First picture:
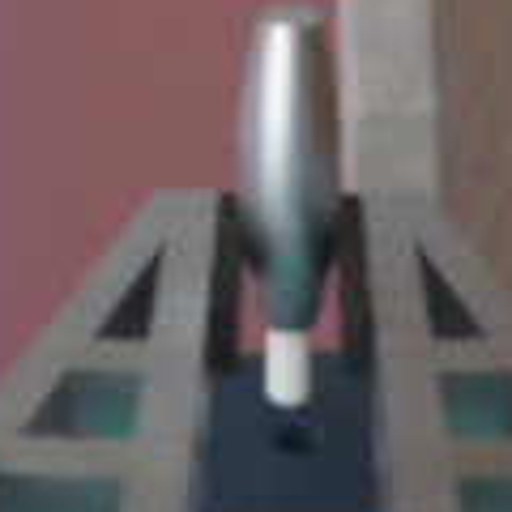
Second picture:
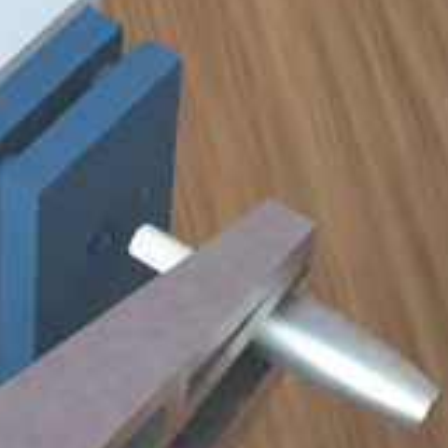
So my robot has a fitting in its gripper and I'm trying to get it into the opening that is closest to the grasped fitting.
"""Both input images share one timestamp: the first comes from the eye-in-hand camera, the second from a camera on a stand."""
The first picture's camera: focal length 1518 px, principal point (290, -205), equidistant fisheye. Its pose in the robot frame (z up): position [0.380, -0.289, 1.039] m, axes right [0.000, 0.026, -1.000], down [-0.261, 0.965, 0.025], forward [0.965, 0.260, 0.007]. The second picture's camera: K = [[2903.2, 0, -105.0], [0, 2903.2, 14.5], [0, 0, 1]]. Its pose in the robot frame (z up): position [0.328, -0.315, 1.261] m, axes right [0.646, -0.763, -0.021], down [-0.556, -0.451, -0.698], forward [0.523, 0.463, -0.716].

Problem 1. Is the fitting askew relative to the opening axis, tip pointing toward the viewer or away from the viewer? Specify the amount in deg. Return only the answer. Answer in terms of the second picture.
toward, 2.1 degrees
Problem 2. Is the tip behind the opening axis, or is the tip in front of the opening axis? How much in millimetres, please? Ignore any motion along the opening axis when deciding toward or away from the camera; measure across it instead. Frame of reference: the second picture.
behind, 1 mm
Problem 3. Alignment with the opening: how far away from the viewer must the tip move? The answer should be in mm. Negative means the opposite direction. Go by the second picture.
-1
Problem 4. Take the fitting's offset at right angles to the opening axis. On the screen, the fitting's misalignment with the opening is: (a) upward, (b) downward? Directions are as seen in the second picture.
(a) upward
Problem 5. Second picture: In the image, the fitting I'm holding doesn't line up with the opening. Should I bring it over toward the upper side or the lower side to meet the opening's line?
lower
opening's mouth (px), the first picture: (296, 438)
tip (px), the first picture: (290, 390)
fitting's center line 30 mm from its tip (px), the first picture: (290, 58)
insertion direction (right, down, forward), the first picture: [0.03, 0.97, 0.26]
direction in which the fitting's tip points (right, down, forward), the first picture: [0.00, 0.97, 0.23]
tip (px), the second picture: (139, 238)
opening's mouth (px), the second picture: (99, 240)
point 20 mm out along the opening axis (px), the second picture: (266, 342)
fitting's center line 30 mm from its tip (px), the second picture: (400, 394)
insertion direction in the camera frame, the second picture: [-0.76, -0.45, 0.46]
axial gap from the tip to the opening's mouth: 3 mm
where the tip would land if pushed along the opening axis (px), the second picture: (114, 223)
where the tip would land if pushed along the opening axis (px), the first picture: (291, 420)
